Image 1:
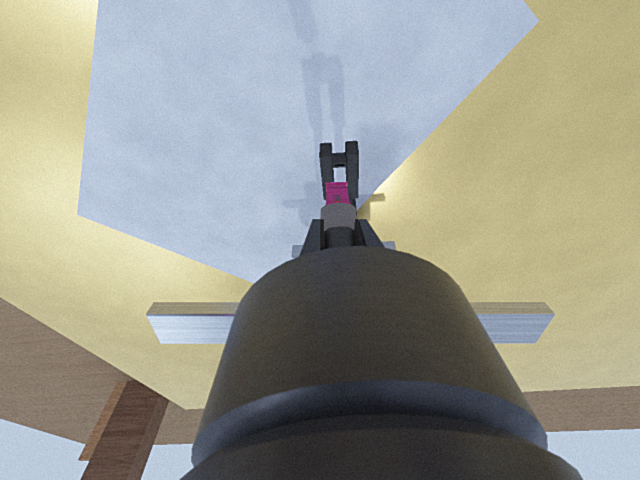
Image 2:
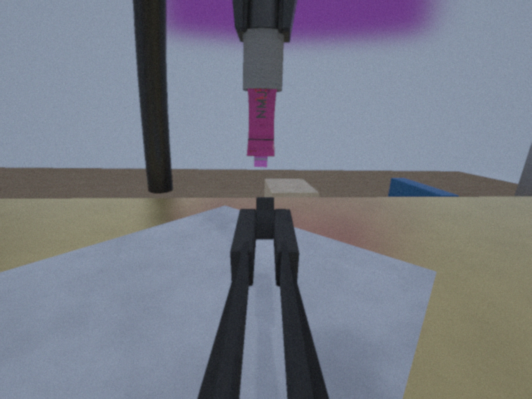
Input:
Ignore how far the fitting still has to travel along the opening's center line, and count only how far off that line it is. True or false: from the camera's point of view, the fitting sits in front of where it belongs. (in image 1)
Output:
False
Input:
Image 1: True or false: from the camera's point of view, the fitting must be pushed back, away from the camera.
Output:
False
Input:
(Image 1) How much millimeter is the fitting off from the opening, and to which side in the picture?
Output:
2 mm to the left
